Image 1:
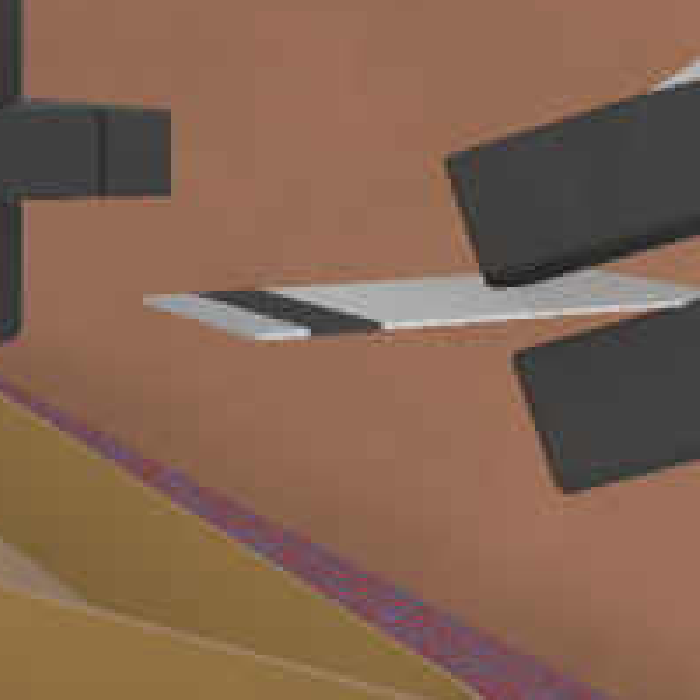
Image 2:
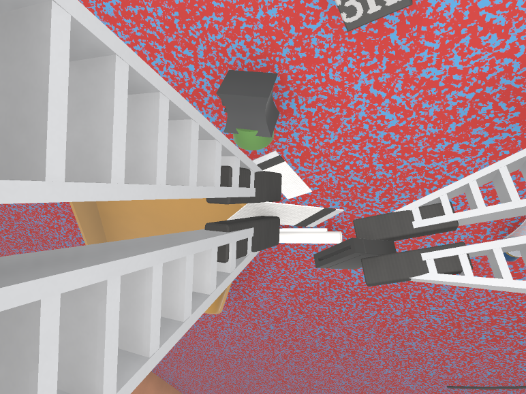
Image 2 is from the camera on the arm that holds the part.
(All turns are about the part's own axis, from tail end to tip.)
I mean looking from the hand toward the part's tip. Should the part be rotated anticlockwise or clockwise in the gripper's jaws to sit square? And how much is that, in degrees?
25° clockwise
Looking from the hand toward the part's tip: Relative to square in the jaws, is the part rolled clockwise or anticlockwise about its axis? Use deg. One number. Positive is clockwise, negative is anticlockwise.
-25
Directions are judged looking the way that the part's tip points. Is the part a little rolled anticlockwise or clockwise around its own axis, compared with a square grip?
anticlockwise
